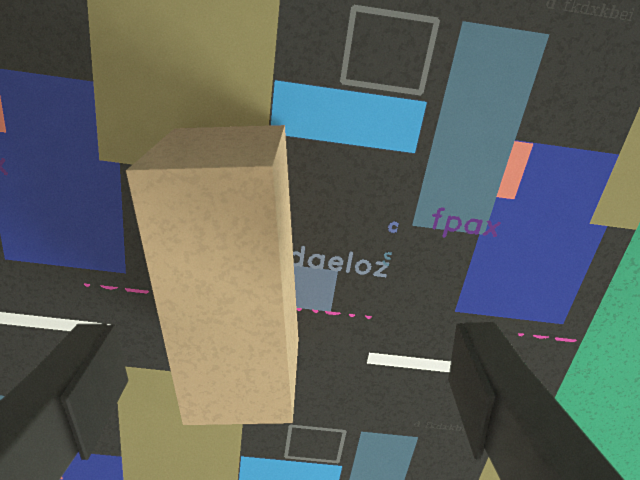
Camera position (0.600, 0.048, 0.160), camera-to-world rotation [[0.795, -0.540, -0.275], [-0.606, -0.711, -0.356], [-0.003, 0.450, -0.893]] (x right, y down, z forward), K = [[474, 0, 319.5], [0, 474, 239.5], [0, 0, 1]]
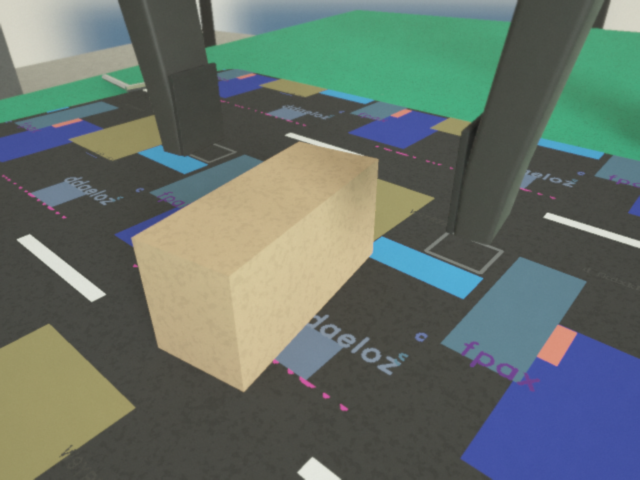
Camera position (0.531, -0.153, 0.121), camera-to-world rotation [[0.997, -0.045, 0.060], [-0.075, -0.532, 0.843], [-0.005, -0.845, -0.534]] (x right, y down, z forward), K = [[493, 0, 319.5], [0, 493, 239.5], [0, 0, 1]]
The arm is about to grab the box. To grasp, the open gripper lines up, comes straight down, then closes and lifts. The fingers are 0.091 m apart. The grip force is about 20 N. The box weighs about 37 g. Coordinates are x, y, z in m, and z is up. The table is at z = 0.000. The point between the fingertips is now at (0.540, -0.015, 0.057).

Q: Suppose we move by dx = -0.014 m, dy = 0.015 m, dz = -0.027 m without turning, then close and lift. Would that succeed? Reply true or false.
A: true
